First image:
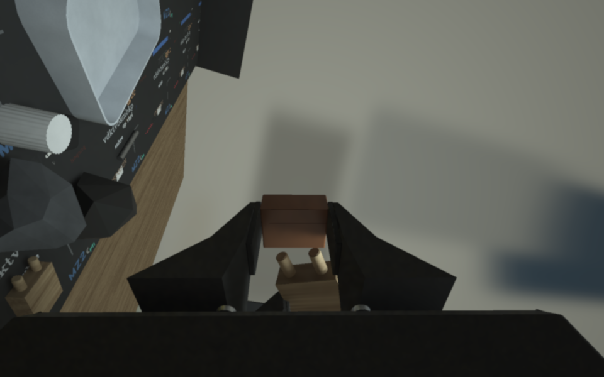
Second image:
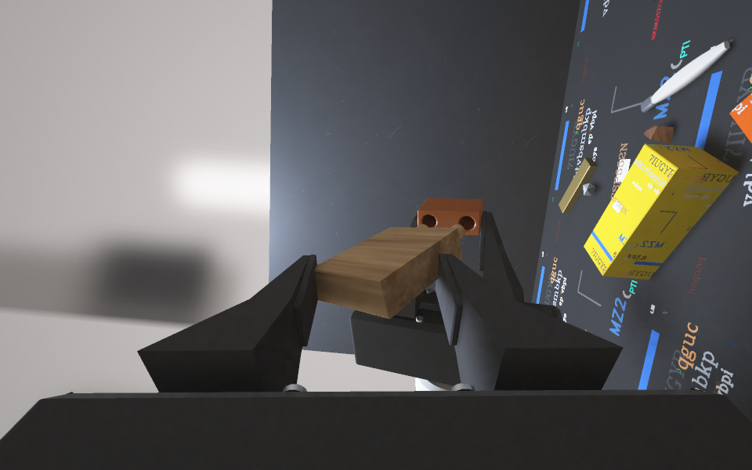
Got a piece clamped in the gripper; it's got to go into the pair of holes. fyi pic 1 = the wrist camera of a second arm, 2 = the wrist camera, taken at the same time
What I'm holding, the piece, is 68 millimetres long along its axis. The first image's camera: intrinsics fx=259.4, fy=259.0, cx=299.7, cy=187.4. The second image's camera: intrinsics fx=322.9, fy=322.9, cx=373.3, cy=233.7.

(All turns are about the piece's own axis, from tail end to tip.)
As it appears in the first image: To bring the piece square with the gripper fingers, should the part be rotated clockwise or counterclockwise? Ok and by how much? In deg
Counterclockwise, 14.4°
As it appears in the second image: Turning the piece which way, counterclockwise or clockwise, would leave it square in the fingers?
Clockwise
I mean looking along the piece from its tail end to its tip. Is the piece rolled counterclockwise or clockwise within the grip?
Counterclockwise
